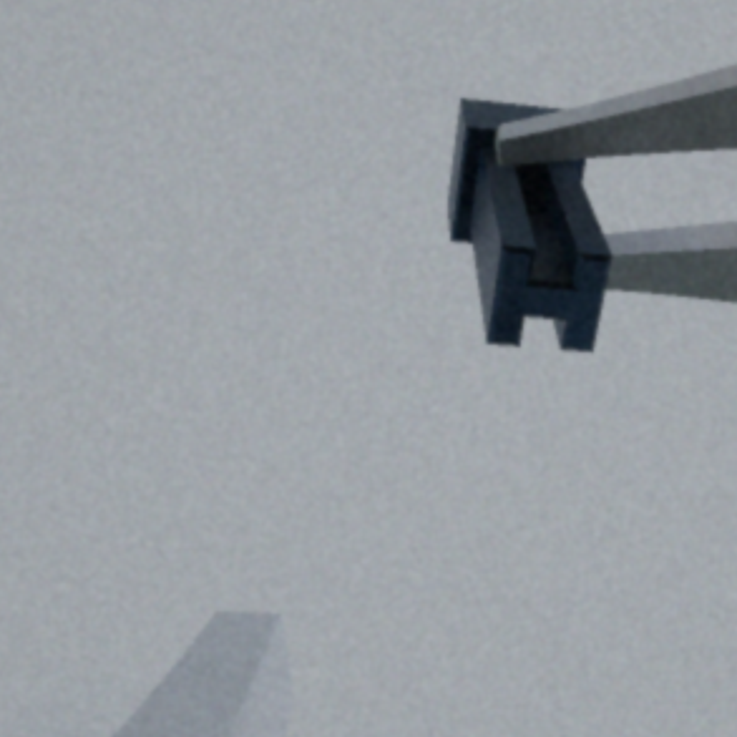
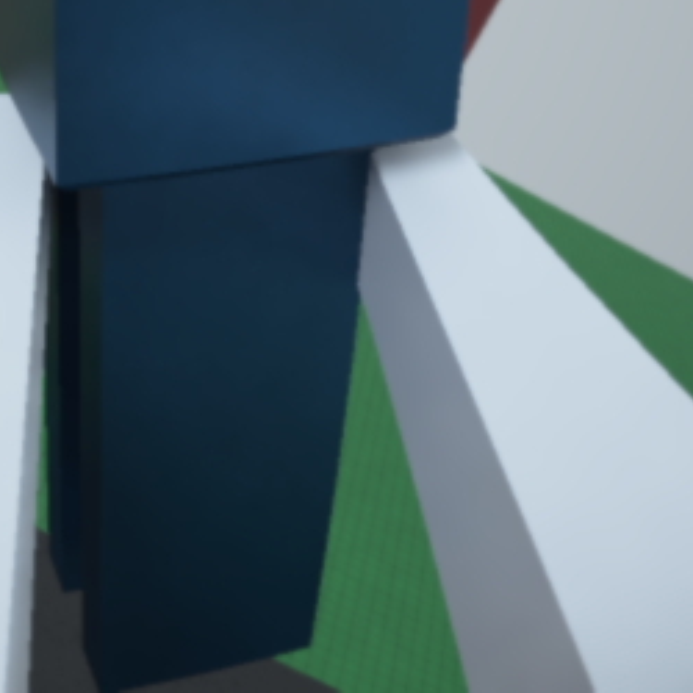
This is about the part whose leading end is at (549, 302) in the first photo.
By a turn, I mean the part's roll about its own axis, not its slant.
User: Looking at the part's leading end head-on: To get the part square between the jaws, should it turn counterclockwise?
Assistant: yes
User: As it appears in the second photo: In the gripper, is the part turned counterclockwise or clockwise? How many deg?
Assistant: 15° counterclockwise
